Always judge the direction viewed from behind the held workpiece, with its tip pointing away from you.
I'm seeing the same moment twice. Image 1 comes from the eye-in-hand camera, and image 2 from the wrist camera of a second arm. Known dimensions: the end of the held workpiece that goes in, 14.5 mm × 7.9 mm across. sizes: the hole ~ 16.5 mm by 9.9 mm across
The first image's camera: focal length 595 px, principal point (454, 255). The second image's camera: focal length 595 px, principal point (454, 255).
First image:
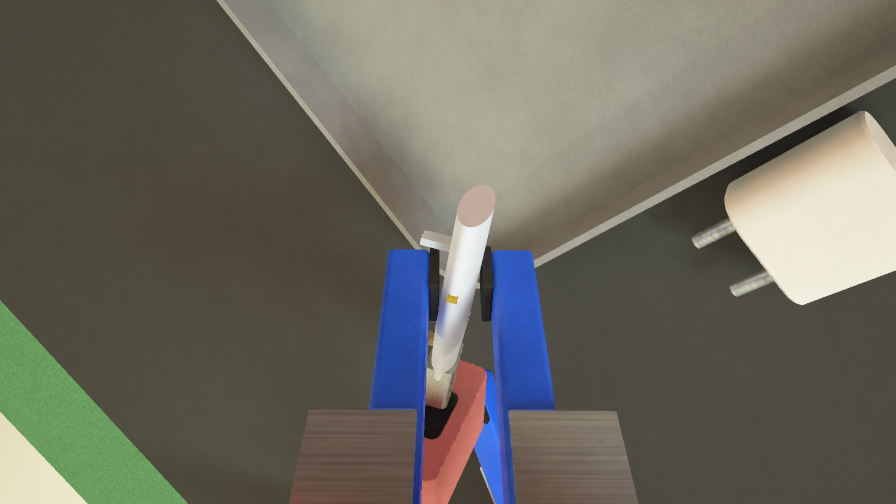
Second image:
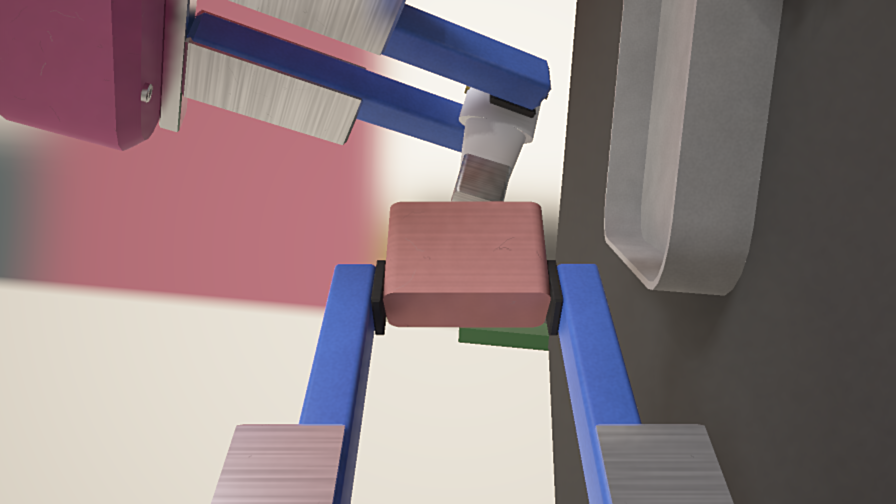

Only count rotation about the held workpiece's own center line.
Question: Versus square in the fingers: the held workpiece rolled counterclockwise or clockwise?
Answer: clockwise

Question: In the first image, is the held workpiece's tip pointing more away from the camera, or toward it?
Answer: away

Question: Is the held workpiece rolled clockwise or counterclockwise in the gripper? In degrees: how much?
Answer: clockwise, 13°

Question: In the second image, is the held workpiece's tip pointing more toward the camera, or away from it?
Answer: toward
